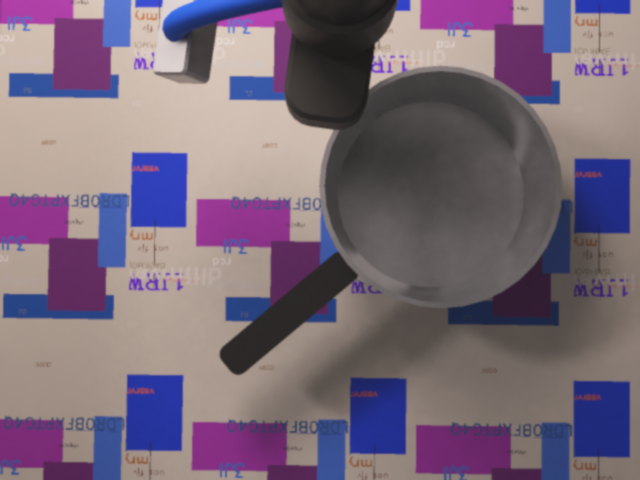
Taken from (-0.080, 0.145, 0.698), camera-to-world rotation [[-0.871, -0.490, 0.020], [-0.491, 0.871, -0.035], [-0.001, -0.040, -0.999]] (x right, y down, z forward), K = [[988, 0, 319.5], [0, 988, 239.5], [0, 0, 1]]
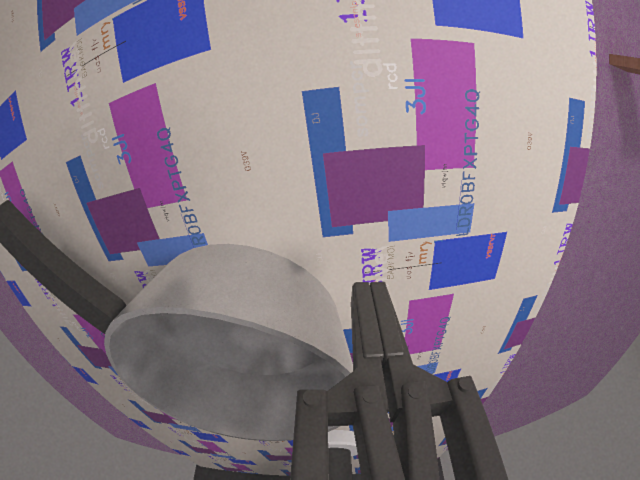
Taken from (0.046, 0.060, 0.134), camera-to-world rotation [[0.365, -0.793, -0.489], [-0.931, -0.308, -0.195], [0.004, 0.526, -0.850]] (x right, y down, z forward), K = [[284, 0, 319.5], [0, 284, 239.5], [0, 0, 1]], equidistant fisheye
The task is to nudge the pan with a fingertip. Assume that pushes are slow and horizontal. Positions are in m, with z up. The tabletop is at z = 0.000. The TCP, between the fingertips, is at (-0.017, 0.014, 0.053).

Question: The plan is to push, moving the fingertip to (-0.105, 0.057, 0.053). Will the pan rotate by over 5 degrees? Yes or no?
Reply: No
